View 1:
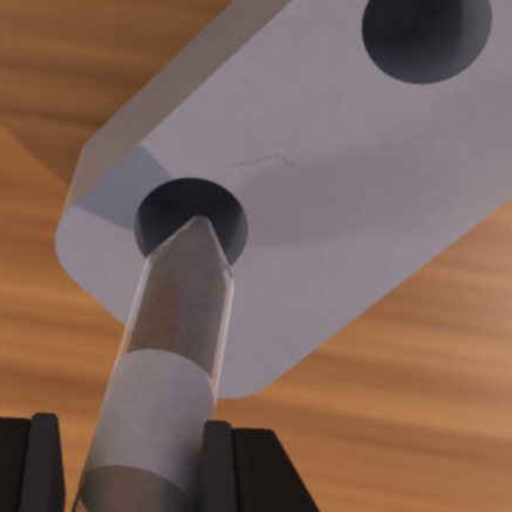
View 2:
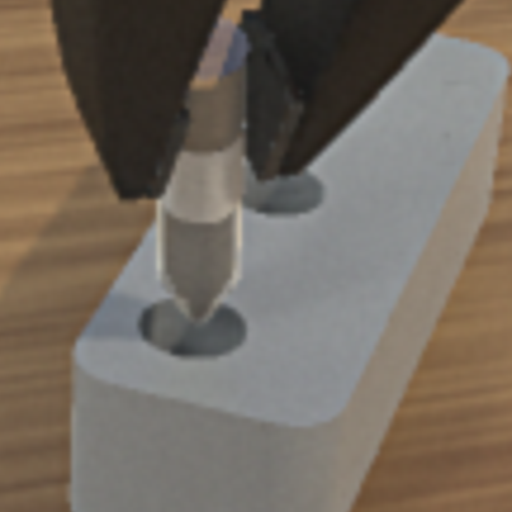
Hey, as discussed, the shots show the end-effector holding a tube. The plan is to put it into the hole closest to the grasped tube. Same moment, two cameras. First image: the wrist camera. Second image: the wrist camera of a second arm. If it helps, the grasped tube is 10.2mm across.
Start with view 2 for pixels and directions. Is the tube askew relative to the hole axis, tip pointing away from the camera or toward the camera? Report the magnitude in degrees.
Away, 17°

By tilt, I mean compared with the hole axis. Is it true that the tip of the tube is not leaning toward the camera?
Yes

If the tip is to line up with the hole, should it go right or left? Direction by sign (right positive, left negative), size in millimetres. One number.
-0.5

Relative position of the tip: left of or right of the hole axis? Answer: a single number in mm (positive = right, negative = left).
0.5

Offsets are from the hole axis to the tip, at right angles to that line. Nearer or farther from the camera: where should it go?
nearer

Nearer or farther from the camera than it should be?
farther

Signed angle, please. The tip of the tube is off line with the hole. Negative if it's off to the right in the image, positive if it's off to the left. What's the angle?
-2°
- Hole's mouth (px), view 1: [190, 229]
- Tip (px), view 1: [200, 223]
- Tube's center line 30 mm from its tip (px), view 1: [150, 443]
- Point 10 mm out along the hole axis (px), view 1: [191, 272]
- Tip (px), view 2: [197, 317]
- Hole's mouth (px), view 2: [193, 327]
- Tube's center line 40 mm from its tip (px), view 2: [201, 94]
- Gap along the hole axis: 0.5 mm
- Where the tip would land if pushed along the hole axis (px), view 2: [197, 320]
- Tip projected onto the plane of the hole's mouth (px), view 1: [200, 221]

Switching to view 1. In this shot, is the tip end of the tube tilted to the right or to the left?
It's tilted to the right.
